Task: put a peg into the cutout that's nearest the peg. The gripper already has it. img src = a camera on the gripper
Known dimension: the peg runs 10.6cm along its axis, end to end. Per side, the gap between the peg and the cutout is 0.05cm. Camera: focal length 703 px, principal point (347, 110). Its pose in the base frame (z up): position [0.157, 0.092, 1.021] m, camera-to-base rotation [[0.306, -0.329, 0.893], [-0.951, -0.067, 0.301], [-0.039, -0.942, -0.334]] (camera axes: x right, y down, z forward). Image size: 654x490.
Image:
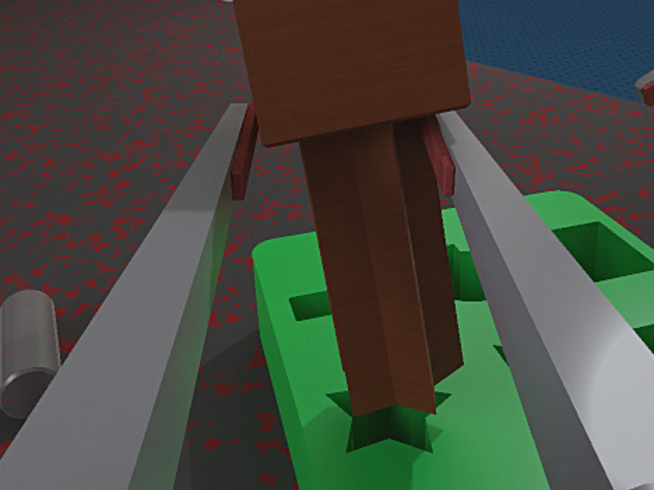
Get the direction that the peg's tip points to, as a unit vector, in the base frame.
[-0.06, -0.15, -0.99]
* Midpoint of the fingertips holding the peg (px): (338, 111)
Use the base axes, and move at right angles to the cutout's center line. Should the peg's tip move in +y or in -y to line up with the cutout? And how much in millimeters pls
3.2 mm +y
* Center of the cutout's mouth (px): (388, 409)
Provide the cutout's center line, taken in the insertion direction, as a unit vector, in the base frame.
[0.00, 0.00, -1.00]
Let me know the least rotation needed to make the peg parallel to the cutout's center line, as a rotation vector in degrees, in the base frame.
[9, -3, 0]
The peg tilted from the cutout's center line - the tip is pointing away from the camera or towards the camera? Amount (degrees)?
6° towards
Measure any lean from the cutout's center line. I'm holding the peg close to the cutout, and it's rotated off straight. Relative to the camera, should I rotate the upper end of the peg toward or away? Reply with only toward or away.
toward
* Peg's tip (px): (400, 383)
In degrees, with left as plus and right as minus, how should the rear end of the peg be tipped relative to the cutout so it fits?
-8°
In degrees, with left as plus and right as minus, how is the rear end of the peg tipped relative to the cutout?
+8°
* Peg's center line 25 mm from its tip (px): (385, 295)
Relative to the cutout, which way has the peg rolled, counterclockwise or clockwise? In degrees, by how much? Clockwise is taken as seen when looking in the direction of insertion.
7° clockwise
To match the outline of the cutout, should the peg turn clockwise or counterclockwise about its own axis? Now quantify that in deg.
7° counterclockwise
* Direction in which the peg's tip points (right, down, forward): [0.17, 0.96, 0.23]
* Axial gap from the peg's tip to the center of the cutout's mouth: 8.5 mm
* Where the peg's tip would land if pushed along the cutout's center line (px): (401, 409)
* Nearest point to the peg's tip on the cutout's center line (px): (387, 382)
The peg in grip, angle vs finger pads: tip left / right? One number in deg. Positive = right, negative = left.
+9
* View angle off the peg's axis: 55°
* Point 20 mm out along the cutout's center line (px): (387, 345)
